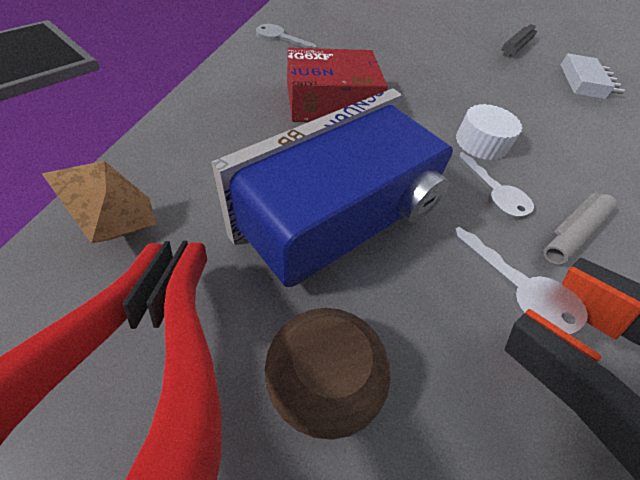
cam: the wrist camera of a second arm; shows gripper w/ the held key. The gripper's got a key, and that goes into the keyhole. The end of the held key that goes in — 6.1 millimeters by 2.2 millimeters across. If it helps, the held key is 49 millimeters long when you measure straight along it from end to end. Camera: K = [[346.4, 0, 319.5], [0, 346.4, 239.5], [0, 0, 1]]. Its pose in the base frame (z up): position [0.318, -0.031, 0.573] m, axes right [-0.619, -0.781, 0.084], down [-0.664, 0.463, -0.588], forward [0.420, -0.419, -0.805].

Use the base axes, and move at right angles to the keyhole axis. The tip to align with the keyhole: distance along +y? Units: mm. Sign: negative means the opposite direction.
-1.7

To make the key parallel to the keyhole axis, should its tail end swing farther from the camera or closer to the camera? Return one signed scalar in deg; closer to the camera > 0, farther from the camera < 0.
-8

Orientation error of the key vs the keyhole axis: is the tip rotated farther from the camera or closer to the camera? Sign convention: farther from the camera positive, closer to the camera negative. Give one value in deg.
8

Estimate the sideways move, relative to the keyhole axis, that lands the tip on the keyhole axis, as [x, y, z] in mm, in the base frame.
[0.0, -1.7, 0.3]

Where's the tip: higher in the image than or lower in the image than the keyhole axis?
Lower

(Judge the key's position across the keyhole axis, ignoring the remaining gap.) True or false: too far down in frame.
True

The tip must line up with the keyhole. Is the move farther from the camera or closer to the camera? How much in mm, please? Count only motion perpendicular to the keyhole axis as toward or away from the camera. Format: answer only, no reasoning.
1.0 mm farther

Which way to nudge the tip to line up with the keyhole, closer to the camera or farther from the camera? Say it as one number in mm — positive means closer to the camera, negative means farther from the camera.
-1.0

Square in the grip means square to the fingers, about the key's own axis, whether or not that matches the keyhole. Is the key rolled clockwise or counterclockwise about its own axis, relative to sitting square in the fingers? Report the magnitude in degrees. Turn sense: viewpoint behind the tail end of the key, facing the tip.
Can't tell exactly from this view: probably between 17° clockwise and 11° counterclockwise. A closer look or another angle would help.

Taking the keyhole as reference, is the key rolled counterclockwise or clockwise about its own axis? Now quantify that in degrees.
Hard to tell from this view: probably between 7° clockwise and 22° counterclockwise. A closer look or another angle would help.

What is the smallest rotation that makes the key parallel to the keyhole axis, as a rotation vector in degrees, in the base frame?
[0, -6, 6]

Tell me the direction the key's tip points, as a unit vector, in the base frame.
[0.99, -0.10, -0.10]
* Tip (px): (456, 229)
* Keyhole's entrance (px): (429, 202)
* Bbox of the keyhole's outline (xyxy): [422, 196, 435, 208]
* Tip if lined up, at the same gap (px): (459, 227)
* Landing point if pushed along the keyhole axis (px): (426, 204)
